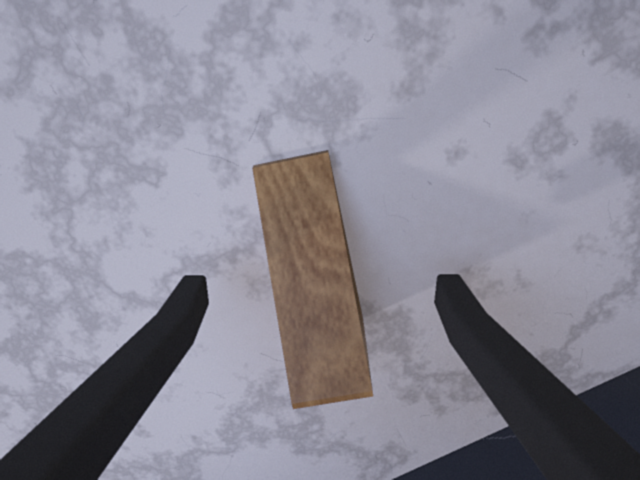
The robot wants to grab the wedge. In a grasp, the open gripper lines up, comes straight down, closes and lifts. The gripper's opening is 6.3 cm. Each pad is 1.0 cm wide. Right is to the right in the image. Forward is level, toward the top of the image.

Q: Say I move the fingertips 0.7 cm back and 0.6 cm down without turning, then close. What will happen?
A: It's held firmly, and lifts cleanly.
